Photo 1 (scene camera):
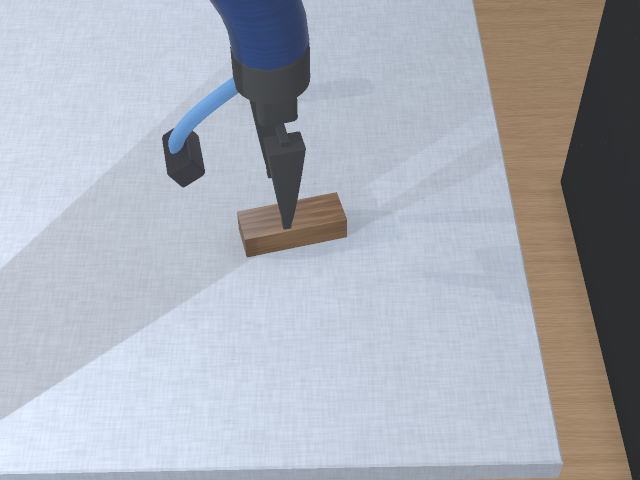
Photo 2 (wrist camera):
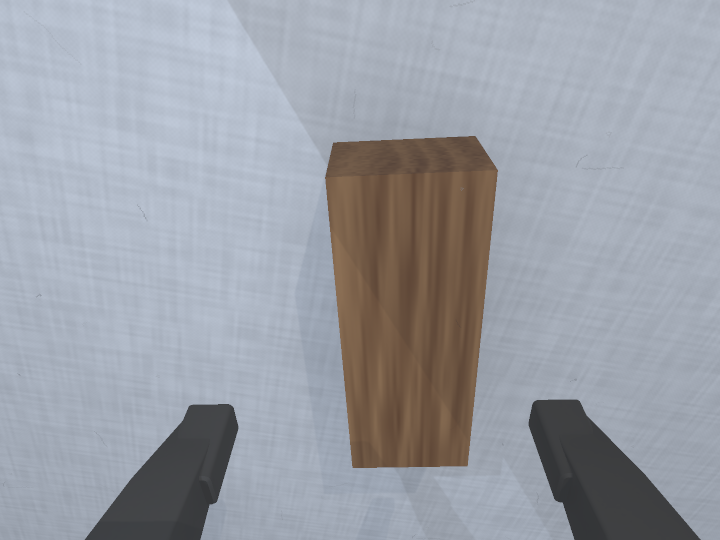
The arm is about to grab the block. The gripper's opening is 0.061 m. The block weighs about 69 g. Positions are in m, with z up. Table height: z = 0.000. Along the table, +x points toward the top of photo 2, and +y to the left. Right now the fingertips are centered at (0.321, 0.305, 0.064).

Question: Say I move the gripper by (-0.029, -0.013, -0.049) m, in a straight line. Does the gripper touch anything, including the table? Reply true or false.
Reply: false

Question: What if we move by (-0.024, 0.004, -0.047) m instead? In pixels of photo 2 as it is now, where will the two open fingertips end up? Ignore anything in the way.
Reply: (268, 353) and (459, 350)
